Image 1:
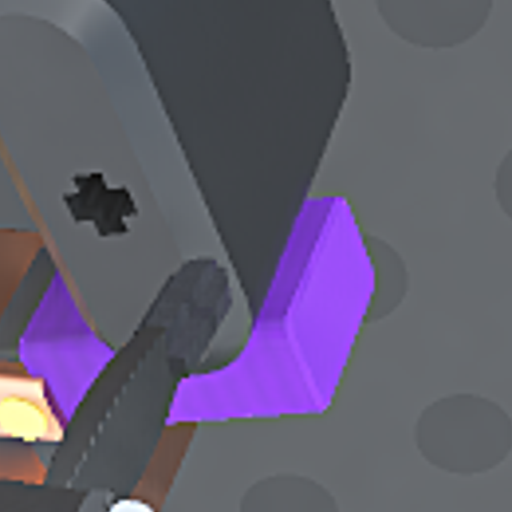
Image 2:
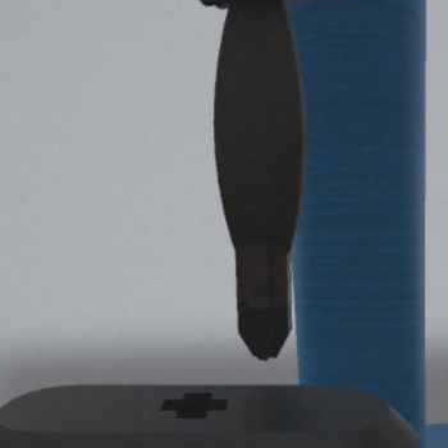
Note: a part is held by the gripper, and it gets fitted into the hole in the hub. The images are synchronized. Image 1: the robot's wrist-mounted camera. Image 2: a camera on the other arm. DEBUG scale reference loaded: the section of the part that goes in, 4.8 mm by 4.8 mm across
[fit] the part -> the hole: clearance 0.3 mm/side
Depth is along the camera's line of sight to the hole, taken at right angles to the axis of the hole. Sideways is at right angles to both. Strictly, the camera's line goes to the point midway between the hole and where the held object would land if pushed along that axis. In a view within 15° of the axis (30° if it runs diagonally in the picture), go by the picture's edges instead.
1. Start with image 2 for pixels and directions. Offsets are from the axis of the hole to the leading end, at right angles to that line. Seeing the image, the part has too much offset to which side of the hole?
The right
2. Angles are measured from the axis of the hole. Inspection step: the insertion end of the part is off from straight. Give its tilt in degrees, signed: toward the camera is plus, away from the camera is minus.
-6°
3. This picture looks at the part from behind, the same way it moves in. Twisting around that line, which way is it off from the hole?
Clockwise.
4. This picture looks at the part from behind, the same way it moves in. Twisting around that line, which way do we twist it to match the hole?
Counterclockwise.
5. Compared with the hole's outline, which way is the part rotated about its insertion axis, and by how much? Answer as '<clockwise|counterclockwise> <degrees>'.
clockwise 11
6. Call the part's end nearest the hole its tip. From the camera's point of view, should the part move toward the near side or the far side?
Toward the near side.
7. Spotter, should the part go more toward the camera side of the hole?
Yes
